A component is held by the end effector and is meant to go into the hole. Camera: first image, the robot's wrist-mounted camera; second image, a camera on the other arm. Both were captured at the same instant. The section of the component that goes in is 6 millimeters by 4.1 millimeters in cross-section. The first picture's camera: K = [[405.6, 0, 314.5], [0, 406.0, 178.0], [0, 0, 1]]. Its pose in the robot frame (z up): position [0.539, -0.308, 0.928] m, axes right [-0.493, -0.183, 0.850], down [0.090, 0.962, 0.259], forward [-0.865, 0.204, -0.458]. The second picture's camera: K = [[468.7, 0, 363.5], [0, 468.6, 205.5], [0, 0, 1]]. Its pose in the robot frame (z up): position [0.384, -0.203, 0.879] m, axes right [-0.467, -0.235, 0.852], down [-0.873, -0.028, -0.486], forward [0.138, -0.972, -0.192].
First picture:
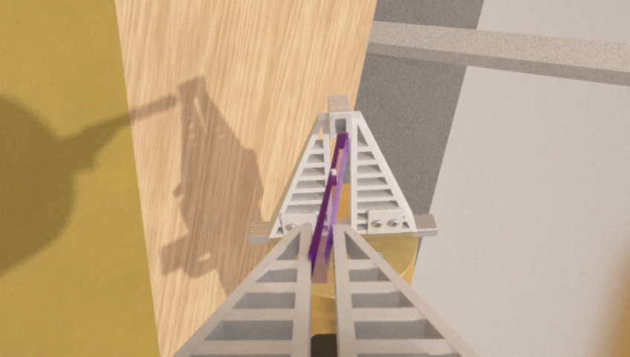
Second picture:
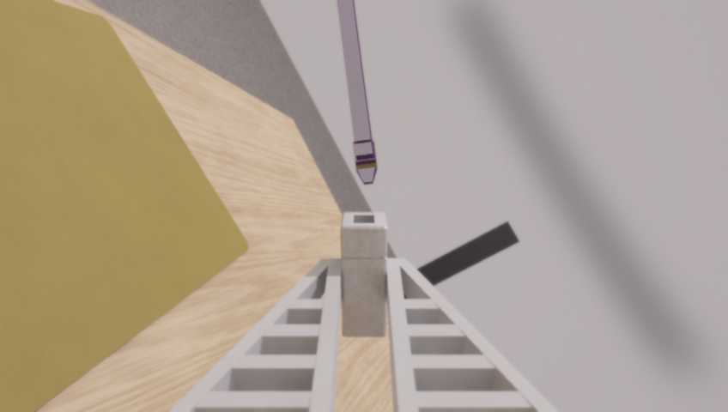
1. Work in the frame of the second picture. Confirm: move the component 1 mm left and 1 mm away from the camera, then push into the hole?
Not yet. Swing the component's back end 7° right, pivoting on its tip. Then make that move, and push it straight in.

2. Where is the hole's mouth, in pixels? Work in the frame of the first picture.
(340, 126)

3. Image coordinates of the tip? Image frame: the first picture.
(344, 137)

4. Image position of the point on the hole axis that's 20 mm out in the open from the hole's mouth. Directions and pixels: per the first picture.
(343, 146)

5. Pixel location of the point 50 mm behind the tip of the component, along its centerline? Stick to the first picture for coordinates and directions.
(330, 204)

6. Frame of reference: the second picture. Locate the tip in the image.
(368, 183)

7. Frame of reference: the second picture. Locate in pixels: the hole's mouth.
(364, 218)

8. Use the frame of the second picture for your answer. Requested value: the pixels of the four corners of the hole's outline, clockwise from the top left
(353, 214), (374, 214), (374, 223), (353, 223)

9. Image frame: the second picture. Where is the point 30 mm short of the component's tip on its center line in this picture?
(347, 23)

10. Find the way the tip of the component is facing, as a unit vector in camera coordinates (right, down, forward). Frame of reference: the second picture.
[0.13, 0.97, 0.23]

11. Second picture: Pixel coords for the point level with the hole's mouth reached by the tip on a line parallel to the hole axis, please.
(368, 221)

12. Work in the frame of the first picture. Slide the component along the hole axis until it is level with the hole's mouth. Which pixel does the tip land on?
(342, 129)

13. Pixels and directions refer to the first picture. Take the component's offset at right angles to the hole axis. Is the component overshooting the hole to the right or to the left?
right

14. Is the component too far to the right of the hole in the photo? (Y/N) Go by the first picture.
Y
